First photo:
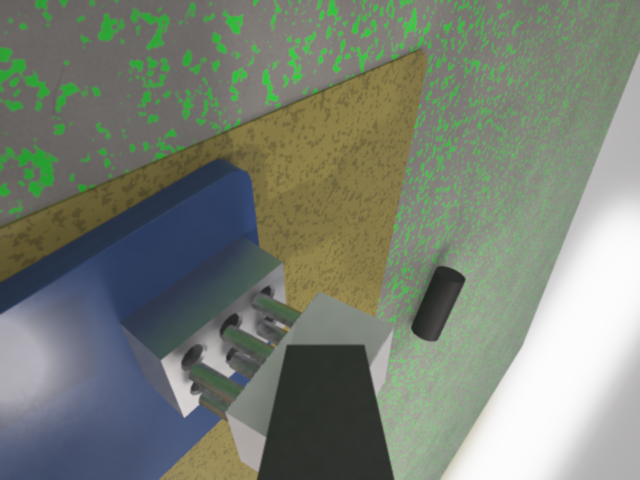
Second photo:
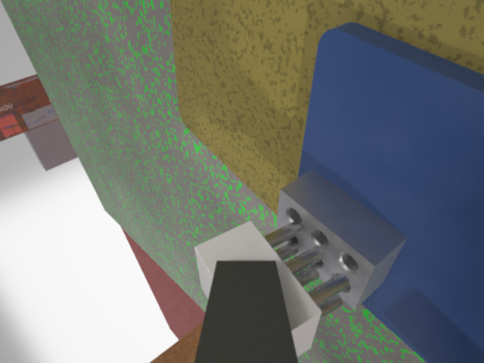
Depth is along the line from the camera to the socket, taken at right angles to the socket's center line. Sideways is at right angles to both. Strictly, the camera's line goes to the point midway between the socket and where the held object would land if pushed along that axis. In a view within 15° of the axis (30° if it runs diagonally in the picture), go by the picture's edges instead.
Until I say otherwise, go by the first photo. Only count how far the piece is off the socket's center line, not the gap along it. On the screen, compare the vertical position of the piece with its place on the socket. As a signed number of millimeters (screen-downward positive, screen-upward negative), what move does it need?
-1.9 mm
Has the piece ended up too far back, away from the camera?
No
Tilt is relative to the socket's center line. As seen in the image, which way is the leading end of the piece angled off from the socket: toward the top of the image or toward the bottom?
bottom
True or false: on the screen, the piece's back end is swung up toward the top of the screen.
True
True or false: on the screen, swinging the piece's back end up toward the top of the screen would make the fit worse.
True
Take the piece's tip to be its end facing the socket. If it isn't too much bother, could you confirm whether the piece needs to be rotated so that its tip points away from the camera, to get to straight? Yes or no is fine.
Yes
